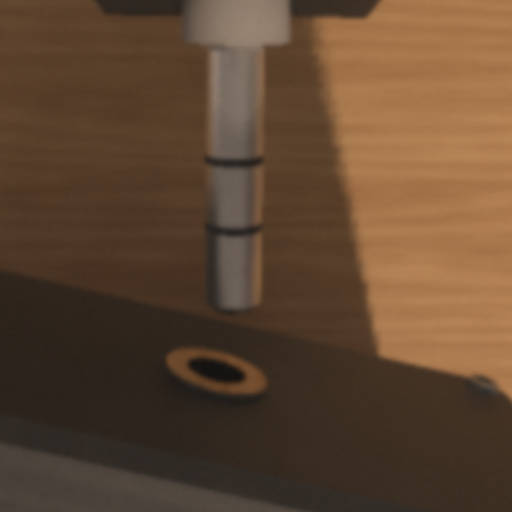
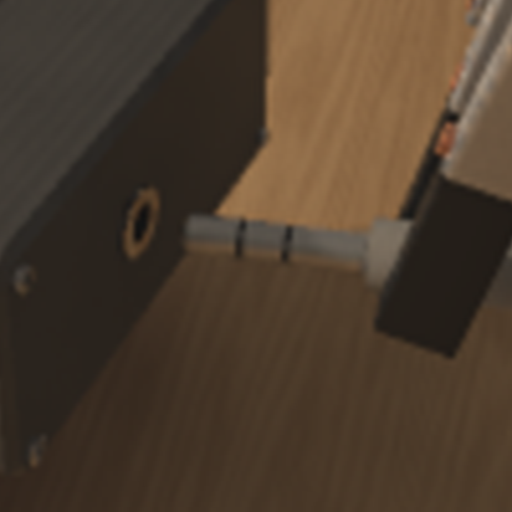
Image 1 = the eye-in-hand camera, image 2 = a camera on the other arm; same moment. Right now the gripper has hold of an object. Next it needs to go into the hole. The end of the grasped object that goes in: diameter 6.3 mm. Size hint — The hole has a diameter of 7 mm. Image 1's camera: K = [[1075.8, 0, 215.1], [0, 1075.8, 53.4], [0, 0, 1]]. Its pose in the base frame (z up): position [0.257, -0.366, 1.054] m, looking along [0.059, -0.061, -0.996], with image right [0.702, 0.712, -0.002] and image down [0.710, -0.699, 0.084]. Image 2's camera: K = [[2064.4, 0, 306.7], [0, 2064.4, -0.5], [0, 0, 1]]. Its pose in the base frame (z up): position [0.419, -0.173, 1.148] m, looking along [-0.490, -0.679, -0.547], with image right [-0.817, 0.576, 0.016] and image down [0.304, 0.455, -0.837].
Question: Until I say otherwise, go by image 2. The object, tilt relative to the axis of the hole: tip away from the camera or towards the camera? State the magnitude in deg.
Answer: Towards, 9°
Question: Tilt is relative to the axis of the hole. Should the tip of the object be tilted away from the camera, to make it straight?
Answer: Yes
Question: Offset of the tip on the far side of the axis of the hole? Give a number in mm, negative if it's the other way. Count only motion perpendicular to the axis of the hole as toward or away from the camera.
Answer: -0.5
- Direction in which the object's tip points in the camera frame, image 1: [-0.01, 1.00, 0.09]
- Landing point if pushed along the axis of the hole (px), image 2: [141, 219]
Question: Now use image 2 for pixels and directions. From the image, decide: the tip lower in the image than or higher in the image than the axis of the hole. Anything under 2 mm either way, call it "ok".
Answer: ok
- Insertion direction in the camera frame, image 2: [-0.92, -0.22, 0.31]
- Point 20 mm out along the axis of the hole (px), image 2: [255, 255]
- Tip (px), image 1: [232, 308]
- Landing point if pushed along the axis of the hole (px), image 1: [216, 372]
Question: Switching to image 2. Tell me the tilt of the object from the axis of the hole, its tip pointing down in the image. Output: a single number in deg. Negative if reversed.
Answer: +9
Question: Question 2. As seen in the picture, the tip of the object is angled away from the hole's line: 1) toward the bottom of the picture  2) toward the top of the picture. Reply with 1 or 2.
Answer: 1
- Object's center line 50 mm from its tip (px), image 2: [497, 270]
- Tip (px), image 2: [184, 231]
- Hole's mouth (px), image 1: [216, 370]
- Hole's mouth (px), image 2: [141, 222]
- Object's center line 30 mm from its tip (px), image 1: [235, 40]
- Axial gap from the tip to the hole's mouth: 7.6 mm
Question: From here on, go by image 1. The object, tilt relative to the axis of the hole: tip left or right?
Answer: Right
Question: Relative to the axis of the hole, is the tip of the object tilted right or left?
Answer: Right
